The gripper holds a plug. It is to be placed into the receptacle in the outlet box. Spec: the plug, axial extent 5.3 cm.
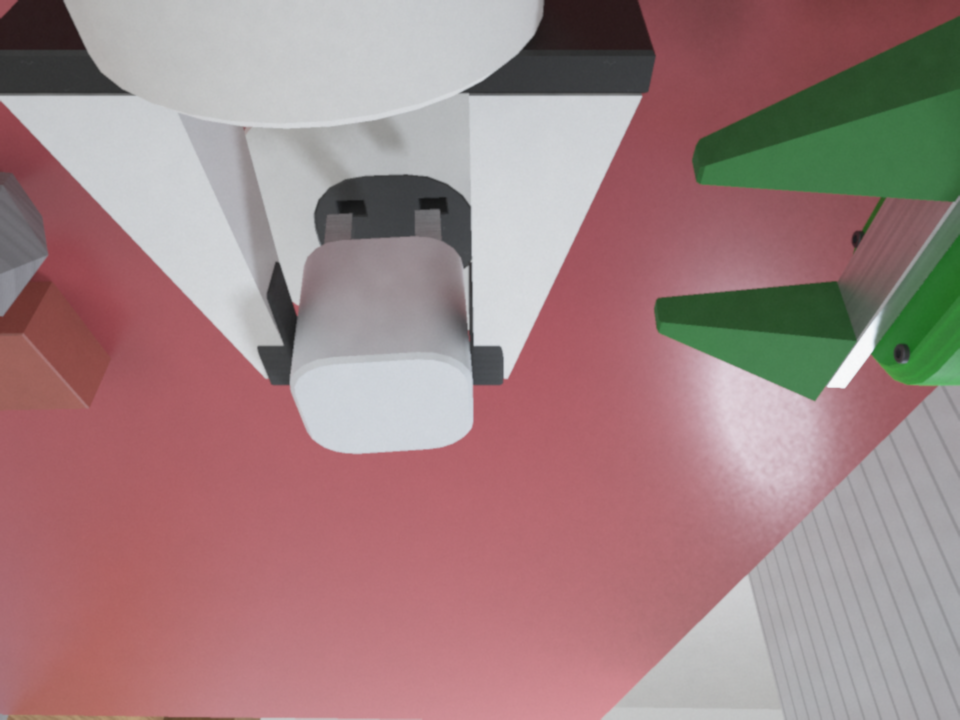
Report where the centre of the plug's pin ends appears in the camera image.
(388, 244)
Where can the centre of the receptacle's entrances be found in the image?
(397, 234)
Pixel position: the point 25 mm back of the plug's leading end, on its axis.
(387, 315)
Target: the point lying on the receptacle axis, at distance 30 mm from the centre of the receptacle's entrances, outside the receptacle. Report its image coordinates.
(387, 313)
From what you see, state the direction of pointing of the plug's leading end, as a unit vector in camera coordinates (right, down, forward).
[-0.08, -0.80, 0.60]
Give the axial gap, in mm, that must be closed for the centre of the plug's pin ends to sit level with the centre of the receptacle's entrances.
9.0 mm
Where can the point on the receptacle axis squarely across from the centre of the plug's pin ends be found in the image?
(394, 256)
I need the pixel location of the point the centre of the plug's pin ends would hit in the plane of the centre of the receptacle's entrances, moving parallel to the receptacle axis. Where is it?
(391, 222)
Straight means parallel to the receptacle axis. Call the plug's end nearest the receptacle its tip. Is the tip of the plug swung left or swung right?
It's swung left.
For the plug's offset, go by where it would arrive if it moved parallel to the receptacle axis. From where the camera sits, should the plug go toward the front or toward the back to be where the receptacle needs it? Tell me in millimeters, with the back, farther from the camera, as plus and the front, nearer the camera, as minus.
+4.1 mm
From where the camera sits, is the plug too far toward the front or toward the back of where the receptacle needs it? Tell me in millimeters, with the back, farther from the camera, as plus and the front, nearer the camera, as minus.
-4.1 mm
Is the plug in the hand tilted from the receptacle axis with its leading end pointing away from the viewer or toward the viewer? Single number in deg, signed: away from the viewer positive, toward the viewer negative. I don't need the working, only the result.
-0.4
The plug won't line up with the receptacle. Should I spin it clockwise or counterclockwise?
Spin it 2.3° counterclockwise.
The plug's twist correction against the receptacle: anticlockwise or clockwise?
The twist correction is anticlockwise.
